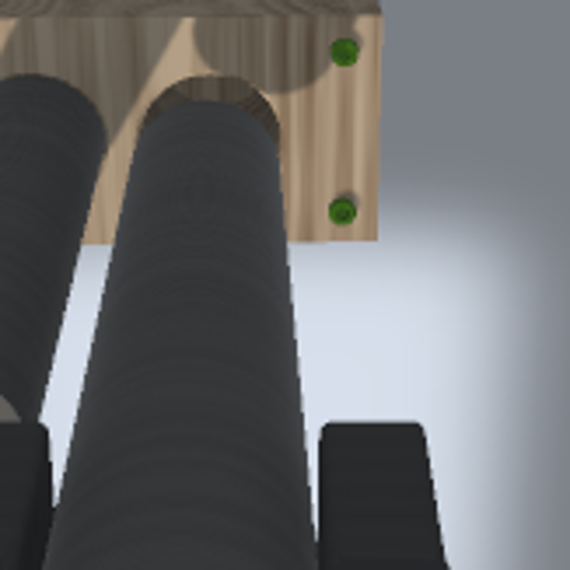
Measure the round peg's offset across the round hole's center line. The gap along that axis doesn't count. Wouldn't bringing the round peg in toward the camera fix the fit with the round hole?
No
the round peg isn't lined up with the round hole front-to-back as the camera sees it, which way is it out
forward, toward the camera
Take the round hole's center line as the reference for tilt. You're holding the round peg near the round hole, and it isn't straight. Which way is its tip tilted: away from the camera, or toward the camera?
away
